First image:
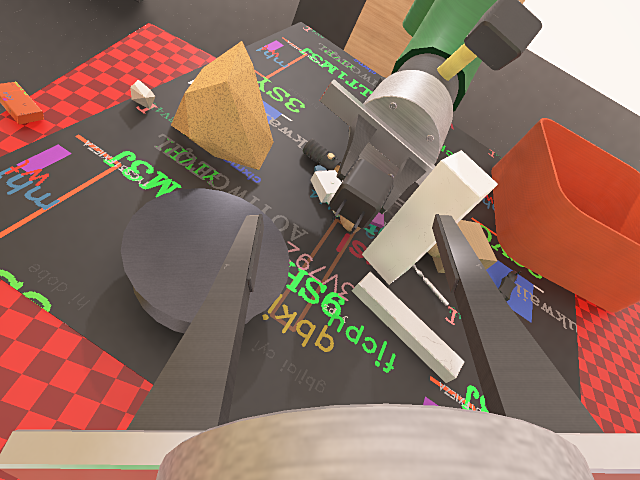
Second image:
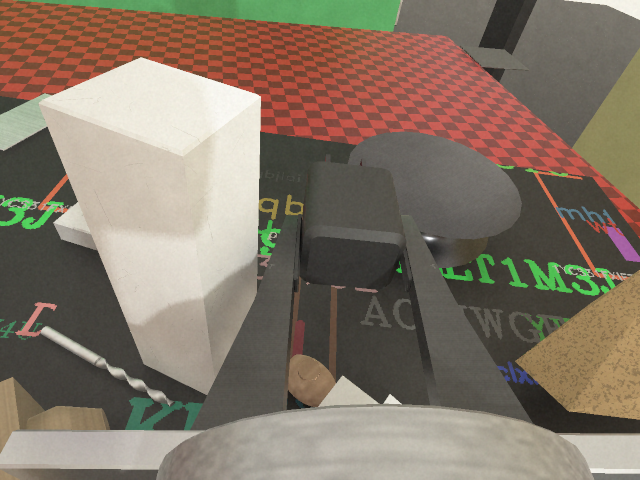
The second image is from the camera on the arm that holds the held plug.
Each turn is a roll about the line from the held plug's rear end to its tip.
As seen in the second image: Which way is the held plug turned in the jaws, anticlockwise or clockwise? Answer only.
Clockwise
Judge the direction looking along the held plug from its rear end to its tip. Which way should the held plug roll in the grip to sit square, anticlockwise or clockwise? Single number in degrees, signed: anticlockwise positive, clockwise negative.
8
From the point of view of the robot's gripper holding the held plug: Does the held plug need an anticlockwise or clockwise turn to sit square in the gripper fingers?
Anticlockwise
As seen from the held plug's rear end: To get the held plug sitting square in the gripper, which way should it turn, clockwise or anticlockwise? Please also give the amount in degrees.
Anticlockwise, 8°
